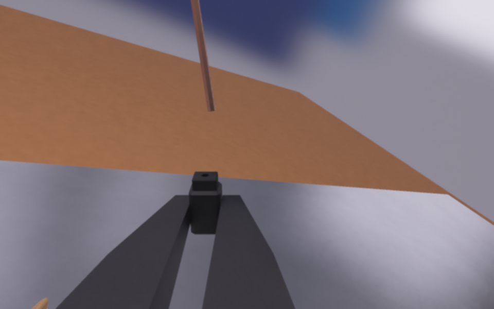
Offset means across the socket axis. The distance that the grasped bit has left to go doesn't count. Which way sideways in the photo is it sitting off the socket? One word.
right
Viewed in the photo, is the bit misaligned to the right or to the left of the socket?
Right
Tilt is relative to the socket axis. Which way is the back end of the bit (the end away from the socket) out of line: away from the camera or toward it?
Away from the camera
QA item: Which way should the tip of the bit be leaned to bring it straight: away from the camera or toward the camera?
The tip should be leaned 14° away from the camera.
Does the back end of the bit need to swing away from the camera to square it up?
No
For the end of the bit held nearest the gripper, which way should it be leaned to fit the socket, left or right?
right
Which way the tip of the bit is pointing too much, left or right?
It points too much to the right.
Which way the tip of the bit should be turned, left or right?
It should be turned to the left.
